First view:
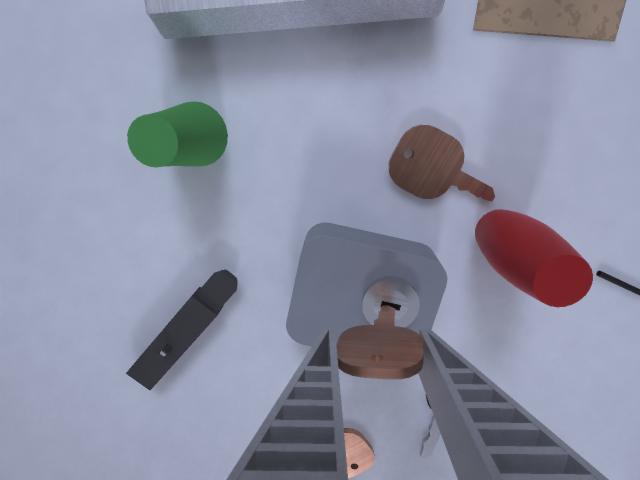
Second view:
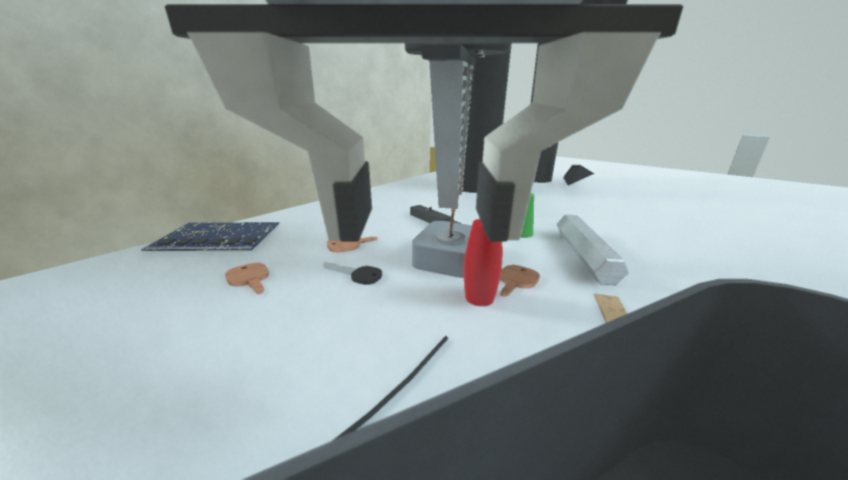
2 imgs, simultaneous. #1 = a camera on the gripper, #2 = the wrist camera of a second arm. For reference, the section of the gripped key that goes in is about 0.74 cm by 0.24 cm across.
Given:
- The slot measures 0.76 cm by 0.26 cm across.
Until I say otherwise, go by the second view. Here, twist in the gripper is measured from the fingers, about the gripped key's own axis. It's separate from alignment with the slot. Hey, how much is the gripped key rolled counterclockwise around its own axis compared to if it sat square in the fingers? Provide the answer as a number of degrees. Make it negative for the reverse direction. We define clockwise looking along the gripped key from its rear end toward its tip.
5

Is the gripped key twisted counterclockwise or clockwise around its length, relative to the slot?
Counterclockwise

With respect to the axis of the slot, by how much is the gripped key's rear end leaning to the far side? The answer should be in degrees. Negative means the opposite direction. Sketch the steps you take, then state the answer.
If it were straight, the gripped key would be seen about 68° from end-on
It's seen about 77° from end-on
Its rear end leans 77 - 68 = 9° to the far side, so its tip points to the near side
Answer: 9

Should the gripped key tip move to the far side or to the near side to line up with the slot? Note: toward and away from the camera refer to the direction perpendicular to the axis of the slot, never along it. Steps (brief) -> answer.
The second view: tip at (450, 233), slot at (451, 235)
The first view: tip at (385, 308), slot at (390, 305)
Let g be the gap along the axis, d the offset away from the second view's camera, and s the offset to the right in the second view
s ≈ -0.5 mm
In the second view it looks 1.6 mm out along the axis: 0.92 g + 0.38 d = 1.6
In the first view it looks -2.0 mm across the axis (right is positive): -0.98 d + 0.2 s = -2.0
Solving: g = 0.9 mm, d = 1.9 mm
Answer: Near side
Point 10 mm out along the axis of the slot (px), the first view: (393, 318)
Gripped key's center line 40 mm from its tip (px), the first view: (376, 364)
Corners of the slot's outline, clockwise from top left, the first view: (382, 300), (401, 305), (399, 310), (380, 306)
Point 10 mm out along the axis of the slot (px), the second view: (451, 223)
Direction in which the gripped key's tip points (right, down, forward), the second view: [-0.09, 0.97, 0.25]
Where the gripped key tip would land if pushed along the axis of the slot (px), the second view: (450, 234)
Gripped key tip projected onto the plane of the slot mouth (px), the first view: (385, 307)
